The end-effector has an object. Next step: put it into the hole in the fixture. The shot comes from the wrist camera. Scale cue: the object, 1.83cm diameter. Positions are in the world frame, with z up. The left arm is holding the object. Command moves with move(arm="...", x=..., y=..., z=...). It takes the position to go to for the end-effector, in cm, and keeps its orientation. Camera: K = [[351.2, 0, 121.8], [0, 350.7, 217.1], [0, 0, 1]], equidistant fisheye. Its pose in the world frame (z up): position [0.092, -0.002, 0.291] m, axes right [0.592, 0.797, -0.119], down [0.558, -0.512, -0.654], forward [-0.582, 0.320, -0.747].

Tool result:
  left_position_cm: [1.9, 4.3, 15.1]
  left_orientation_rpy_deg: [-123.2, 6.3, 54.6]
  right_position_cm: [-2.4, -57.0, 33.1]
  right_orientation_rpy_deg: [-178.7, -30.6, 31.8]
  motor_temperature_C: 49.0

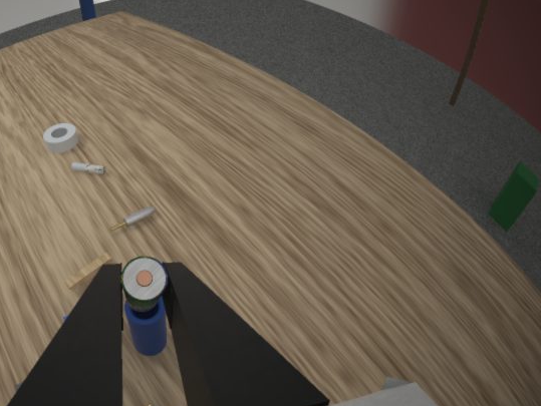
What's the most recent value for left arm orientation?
[-123.2, 6.3, 54.6]
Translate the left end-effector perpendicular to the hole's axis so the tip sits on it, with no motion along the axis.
move(arm="left", x=0.6, y=5.2, z=15.1)
